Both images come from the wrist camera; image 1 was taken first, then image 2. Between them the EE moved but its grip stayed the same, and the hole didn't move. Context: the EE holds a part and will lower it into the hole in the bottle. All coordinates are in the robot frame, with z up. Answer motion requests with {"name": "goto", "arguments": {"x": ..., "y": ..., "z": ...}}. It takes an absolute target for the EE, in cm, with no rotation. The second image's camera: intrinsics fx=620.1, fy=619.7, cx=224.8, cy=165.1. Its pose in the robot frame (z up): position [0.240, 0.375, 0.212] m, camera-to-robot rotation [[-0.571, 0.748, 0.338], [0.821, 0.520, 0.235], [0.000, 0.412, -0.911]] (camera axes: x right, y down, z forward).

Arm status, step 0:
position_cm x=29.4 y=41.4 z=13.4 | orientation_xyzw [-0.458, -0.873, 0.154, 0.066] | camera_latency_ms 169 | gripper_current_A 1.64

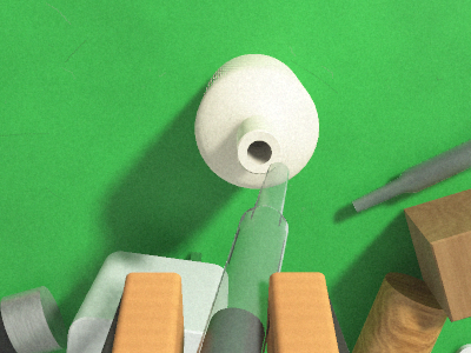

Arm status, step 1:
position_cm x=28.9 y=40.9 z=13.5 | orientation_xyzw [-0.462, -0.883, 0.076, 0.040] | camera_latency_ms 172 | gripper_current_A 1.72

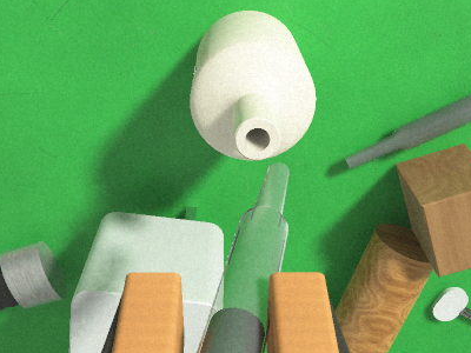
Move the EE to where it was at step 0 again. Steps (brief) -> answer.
Now at x=28.9 y=40.9 z=13.5
Move by x=0.5 y=0.5 z=-0.1
x: 28.9 + 0.5 = 29.4
y: 40.9 + 0.5 = 41.4
z: 13.5 - 0.1 = 13.4
=> {"name": "goto", "arguments": {"x": 29.4, "y": 41.4, "z": 13.4}}
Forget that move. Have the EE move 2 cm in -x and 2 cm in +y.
{"name": "goto", "arguments": {"x": 26.9, "y": 42.9, "z": 13.5}}
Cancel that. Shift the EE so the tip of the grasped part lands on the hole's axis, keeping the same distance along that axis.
{"name": "goto", "arguments": {"x": 29.2, "y": 40.7, "z": 13.5}}
